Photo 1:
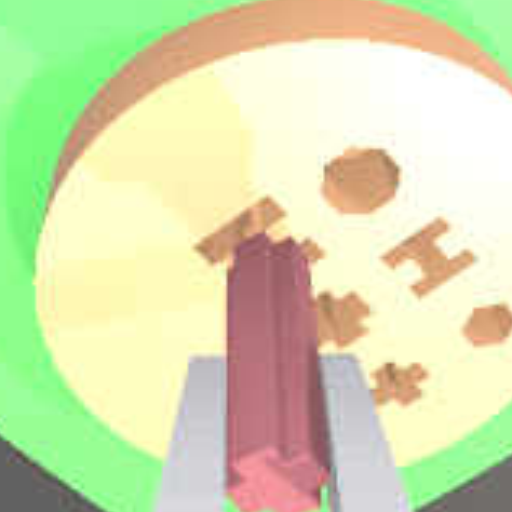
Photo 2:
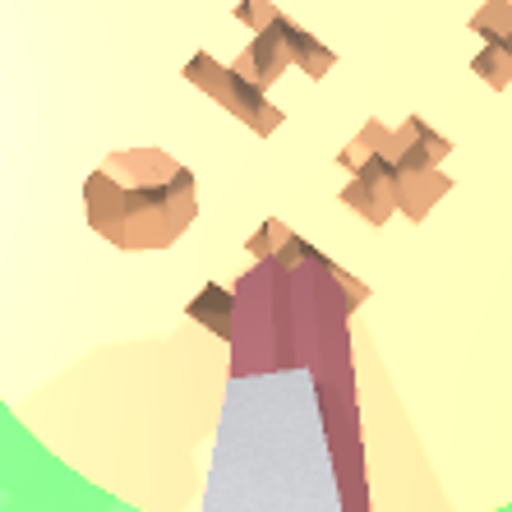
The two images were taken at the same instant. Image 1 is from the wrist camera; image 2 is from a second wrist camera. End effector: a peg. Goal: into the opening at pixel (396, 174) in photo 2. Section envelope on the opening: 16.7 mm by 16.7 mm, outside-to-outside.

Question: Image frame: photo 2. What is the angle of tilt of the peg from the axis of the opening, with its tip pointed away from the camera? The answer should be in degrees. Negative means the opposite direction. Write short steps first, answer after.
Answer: Tip at (286, 300)
10 mm back along its center line: (288, 337)
If it were straight, that would be at (293, 333)
The difference has a component of 2.7 px away from the camera
At about 6.05 px/mm, that's 2.7 / 6.05 = 0.4 mm
Its tail end leans asin(0.4 / 10) = 2° that way, so its tip points towards the camera
So: -2

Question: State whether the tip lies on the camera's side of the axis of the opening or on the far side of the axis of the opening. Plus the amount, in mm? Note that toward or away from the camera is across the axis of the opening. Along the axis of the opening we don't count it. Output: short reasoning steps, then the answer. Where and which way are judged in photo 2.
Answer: Photo 2: tip at (286, 300), opening at (396, 174)
Photo 1: tip at (267, 264), opening at (333, 322)
Let g be the gap along the axis, d the offset away from photo 2's camera, and s the offset to the right in photo 2
s ≈ -21.0 mm
In photo 2 it looks 11.0 mm out along the axis: 0.42 g + 0.9 d + 0.11 s = 11.0
In photo 1 it looks -15.0 mm out along the axis: 0.65 g - 0.07 d + 0.76 s = -15.0
Solving: g = 2.9 mm, d = 13.4 mm
So: 13.4 mm to the far side

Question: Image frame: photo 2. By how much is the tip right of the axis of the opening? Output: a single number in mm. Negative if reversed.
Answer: -21.0

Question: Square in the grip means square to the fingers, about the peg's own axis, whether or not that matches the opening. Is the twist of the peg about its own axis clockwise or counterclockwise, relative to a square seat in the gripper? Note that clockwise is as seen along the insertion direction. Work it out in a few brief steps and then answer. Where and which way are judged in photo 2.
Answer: Across its tip, its midline runs from (246, 330) to (327, 269)
Square in the fingers, that would run from (234, 309) to (339, 292)
So it's rolled about 32° counterclockwise
So: Counterclockwise
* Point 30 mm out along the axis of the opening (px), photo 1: (351, 414)
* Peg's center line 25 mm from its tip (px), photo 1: (270, 332)
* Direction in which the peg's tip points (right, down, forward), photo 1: [0.00, -0.36, 0.93]
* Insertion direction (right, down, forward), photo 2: [-0.06, -0.30, 0.95]
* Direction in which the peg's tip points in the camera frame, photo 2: [0.00, -0.36, 0.93]
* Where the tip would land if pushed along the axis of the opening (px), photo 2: (284, 291)
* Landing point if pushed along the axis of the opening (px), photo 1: (266, 256)
